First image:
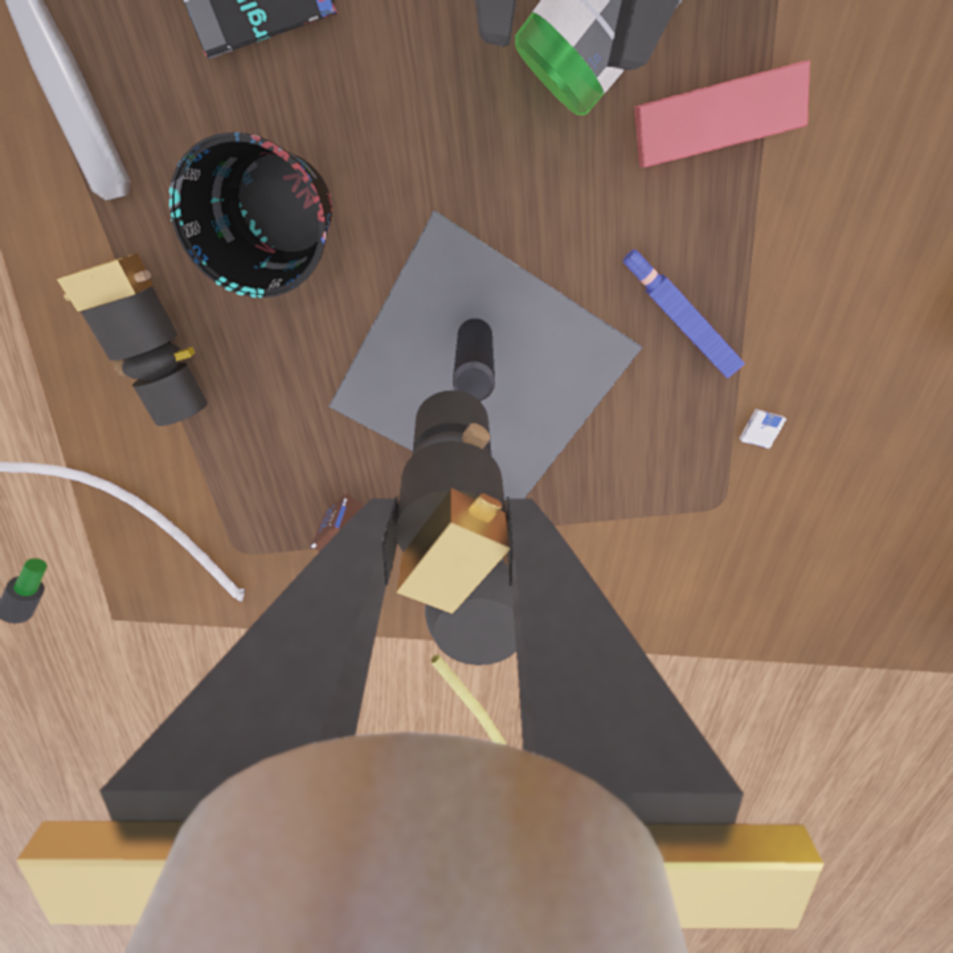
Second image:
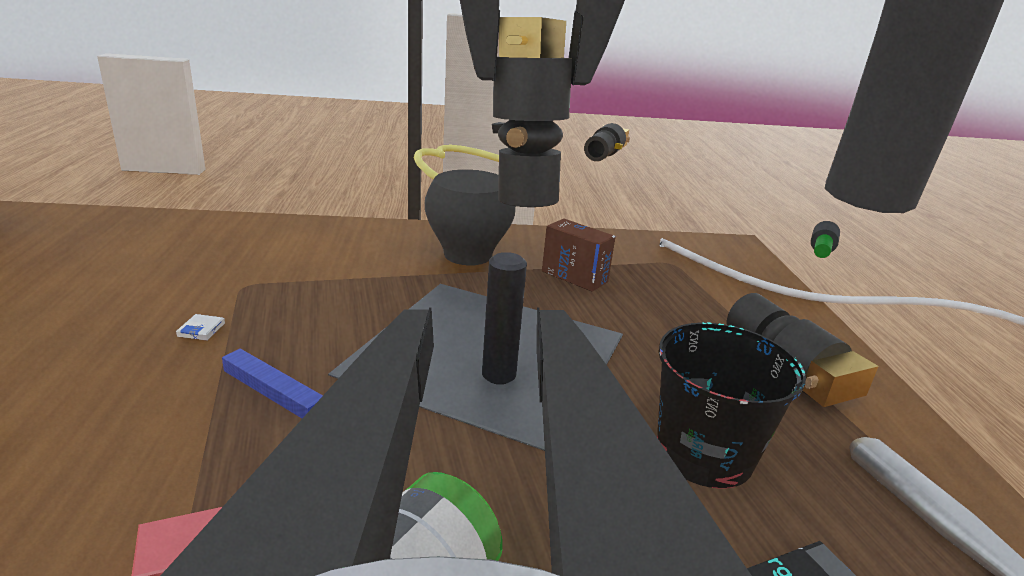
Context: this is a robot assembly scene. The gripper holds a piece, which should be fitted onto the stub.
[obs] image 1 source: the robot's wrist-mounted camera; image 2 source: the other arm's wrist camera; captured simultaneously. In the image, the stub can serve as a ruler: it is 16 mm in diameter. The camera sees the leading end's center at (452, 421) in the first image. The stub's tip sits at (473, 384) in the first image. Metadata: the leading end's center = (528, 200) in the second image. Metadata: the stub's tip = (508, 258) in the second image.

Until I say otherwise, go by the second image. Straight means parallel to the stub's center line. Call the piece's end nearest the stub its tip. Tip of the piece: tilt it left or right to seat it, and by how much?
Left by 3°

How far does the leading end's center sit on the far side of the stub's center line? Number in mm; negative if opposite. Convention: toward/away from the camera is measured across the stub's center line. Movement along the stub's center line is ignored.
5.0

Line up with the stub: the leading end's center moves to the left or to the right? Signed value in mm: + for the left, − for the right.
6.3

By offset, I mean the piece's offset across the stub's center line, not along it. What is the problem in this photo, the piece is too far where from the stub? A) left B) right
B

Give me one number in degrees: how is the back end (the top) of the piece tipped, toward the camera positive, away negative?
-7°

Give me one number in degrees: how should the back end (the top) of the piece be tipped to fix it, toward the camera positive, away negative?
+7°
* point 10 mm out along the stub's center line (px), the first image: (473, 394)
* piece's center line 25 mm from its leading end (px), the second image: (530, 138)
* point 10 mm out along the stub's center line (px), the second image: (510, 236)
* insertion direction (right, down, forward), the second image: [-0.07, 0.89, 0.46]
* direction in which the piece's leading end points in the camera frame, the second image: [-0.02, 0.94, 0.35]
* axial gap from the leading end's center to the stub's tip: 24.6 mm
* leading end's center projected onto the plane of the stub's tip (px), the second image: (523, 254)
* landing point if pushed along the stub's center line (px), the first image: (454, 393)

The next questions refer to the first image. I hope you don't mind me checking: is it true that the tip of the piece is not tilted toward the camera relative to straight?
No

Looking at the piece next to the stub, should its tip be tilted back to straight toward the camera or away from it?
Its tip should be tilted back away from the camera.

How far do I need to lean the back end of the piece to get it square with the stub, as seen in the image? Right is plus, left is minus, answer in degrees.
-3°

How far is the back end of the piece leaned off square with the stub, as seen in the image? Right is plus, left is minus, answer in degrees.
3°
